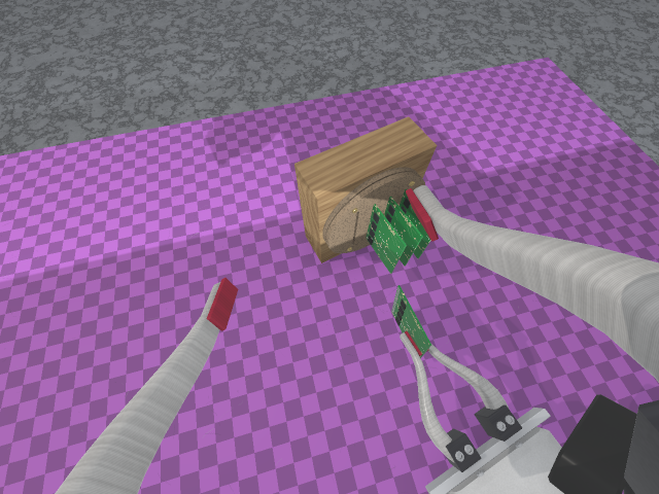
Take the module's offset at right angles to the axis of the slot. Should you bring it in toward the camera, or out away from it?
In toward the camera
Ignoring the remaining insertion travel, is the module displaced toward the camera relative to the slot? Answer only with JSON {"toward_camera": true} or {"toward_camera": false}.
{"toward_camera": false}
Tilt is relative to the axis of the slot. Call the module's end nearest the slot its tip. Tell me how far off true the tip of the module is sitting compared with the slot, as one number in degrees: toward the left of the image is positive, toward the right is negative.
-7°
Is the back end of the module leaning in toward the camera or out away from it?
toward
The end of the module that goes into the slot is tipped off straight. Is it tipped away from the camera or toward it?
away
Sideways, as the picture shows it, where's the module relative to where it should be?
Too far left
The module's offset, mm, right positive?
-5.6 mm
